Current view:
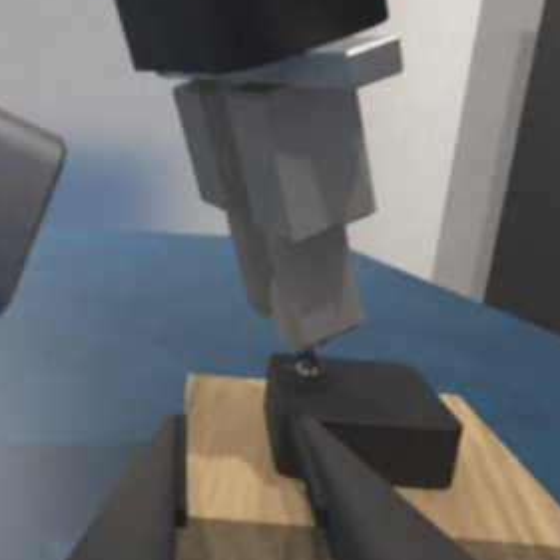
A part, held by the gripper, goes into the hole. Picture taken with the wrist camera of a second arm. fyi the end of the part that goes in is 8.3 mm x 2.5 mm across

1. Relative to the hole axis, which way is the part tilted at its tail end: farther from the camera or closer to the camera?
Closer

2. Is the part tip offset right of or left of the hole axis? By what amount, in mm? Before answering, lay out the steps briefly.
Tip at (308, 363), hole at (306, 369)
Gap along the axis ≈ 1.7 mm
Pushed straight in, it lands at (307, 369)
Its miss has a component of 0.8 px right
Scale that way ≈ 3.8 px/mm
Offset = 0.8 / 3.8 = 0.2 mm
Answer: Right, 0.2 mm

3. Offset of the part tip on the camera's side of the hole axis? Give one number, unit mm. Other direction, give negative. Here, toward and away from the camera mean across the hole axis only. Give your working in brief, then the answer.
Tip at (308, 363), hole at (306, 369)
Gap along the axis ≈ 1.7 mm
Pushed straight in, it lands at (307, 369)
Its miss has a component of 0.2 px closer to the camera
Scale that way ≈ 1.04 px/mm
Offset = 0.2 / 1.04 = 0.2 mm
Answer: 0.2

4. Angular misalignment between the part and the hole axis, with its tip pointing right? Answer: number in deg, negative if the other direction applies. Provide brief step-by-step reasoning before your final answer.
Tip at (308, 363)
10 mm back along its center line: (300, 329)
If it were straight, that would be at (313, 326)
The difference has a component of 11.8 px left
At about 3.88 px/mm, that's 11.8 / 3.88 = 3.0 mm
Its tail end leans asin(3.0 / 10) = 17° that way, so its tip points right
Answer: 17

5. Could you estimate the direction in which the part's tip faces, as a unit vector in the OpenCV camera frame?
[0.27, 0.84, 0.47]
